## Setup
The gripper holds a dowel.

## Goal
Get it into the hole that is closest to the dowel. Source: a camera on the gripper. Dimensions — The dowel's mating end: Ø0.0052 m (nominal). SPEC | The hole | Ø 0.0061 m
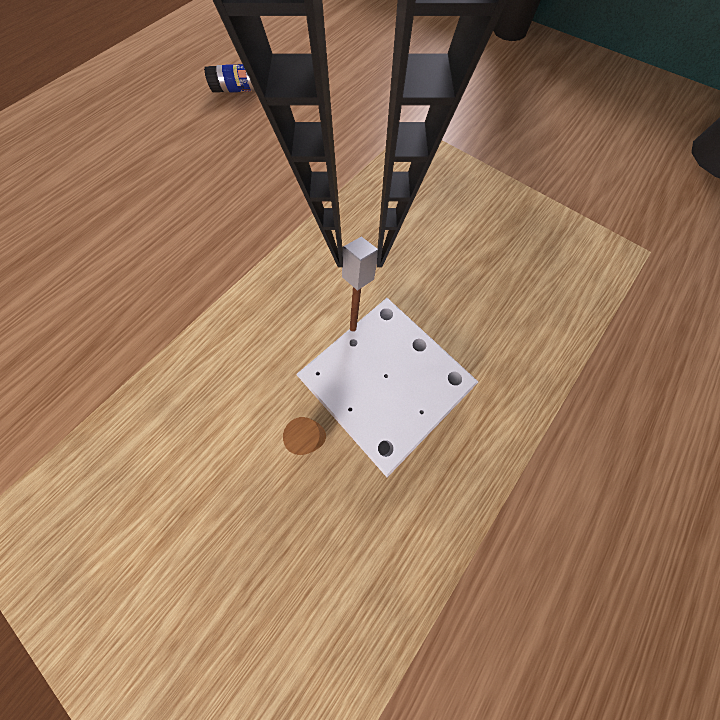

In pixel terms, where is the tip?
(353, 328)
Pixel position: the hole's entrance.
(353, 342)
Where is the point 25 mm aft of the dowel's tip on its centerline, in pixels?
(355, 307)
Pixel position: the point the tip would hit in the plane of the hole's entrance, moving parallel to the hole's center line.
(353, 329)
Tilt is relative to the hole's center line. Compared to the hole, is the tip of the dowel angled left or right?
Left.
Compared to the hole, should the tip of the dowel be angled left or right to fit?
Right.
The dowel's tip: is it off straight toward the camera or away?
Toward, by 11°.
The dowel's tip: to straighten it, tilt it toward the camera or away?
Away, by 11°.
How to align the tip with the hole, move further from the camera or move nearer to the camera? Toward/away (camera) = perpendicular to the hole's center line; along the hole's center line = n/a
nearer
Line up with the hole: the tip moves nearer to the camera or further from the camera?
nearer
